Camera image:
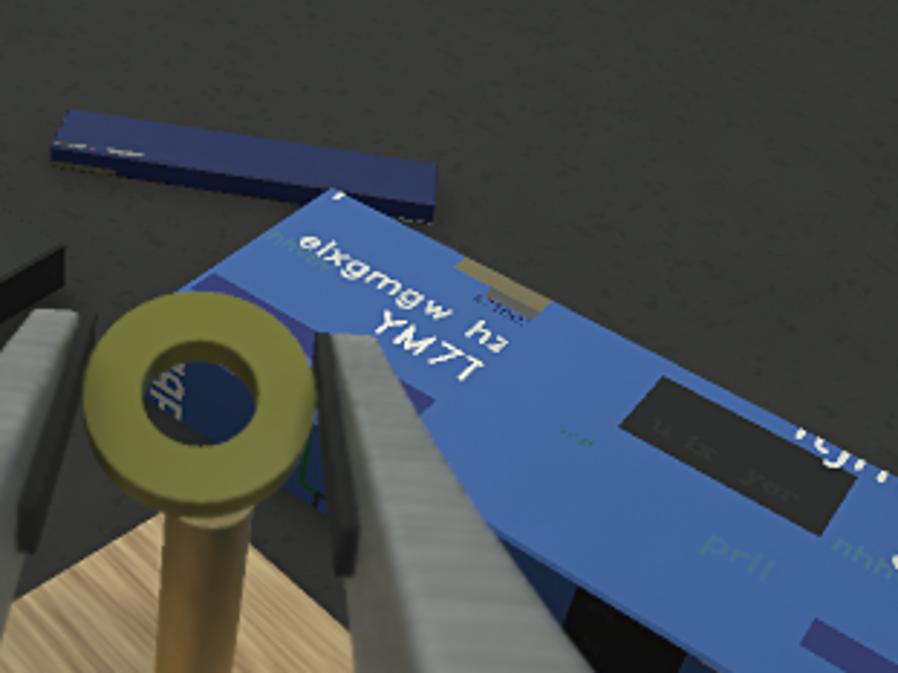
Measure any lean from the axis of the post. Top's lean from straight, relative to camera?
22° toward the camera.
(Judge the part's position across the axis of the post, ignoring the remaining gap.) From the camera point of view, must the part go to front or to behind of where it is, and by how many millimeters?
To behind, 1.1 mm
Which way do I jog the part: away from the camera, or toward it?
away
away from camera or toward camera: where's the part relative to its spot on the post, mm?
toward camera, 1.1 mm
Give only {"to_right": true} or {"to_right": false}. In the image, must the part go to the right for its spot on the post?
{"to_right": true}
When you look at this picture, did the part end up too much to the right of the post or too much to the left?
left
